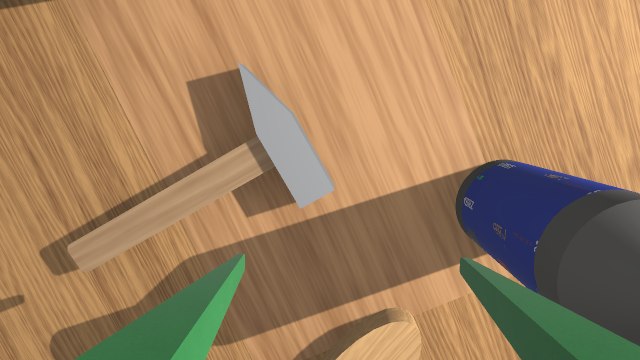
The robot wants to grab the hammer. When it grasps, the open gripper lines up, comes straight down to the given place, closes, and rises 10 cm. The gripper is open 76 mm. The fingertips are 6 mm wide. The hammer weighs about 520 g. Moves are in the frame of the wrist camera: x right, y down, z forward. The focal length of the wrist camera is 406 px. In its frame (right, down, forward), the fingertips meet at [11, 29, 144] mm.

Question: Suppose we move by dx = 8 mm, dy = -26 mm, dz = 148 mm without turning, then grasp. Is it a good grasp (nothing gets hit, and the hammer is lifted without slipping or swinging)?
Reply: No.

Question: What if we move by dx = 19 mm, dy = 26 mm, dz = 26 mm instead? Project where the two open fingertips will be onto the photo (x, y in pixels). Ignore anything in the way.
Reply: [302, 310] and [485, 313]

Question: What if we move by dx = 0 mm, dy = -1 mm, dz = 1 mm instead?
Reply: [245, 257] and [459, 261]

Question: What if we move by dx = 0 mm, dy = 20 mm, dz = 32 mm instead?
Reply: [258, 293] and [434, 296]

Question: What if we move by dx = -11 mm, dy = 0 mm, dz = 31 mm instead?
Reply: [233, 246] and [410, 249]
